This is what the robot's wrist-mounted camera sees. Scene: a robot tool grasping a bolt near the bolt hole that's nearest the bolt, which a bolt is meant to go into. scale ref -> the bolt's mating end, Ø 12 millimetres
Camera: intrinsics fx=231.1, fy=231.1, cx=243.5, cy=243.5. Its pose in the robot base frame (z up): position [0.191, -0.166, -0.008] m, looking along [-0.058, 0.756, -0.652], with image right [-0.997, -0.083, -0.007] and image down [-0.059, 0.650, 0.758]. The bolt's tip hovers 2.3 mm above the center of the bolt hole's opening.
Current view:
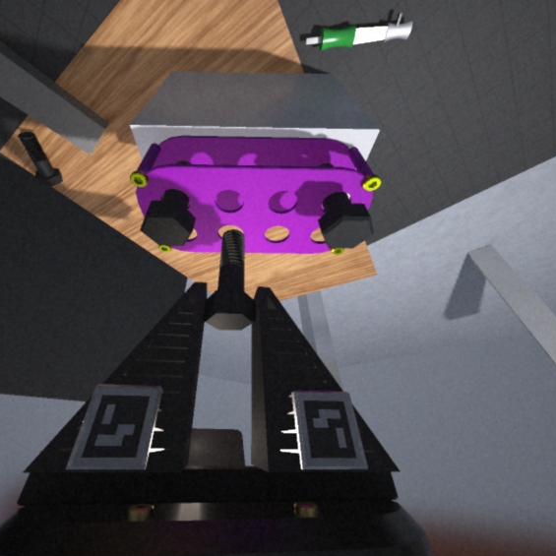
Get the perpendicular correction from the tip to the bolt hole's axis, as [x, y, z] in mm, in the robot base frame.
[1.6, 0.8, 0.0]
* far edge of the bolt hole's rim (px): (230, 242)
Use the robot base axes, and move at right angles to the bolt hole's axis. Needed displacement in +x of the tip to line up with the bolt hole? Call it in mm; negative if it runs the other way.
1.6
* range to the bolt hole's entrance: 12.3 cm
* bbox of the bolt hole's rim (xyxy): [218, 225, 243, 242]
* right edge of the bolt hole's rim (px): (243, 235)
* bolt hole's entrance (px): (230, 234)
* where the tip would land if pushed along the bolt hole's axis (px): (233, 233)
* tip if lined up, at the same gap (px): (230, 237)
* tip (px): (233, 236)
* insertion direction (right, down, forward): [0.01, -0.76, 0.65]
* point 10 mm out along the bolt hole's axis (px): (229, 248)
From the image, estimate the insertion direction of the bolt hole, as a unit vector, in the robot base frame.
[0.00, 0.00, -1.00]
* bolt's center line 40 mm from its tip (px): (230, 308)
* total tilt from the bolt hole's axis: 0°
